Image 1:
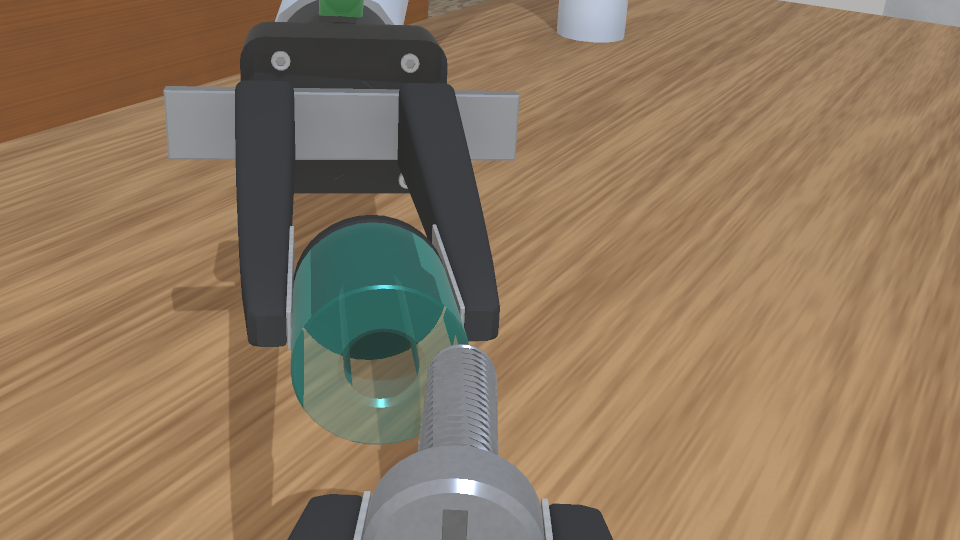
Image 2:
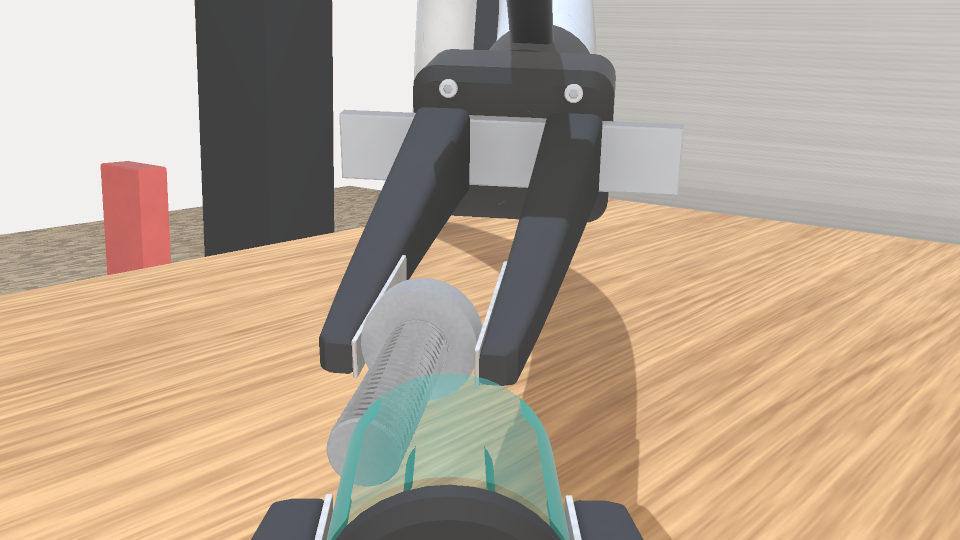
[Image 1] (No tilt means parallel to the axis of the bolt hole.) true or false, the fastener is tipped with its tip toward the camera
false
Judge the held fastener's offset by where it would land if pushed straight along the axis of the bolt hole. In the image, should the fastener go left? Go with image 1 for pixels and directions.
Yes
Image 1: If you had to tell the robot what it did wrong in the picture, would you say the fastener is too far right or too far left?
I'd say it's too far right.
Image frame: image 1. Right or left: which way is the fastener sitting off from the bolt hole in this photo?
right
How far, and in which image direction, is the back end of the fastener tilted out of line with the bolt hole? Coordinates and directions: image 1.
9° to the left
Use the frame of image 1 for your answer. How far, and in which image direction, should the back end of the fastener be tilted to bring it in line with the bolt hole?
9° to the right
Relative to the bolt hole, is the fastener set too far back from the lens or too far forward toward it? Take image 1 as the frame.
Too far back from the lens, 2.1 mm.
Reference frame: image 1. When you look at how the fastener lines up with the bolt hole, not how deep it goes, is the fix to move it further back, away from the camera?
No
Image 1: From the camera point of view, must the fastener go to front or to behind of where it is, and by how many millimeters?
To front, 2.1 mm
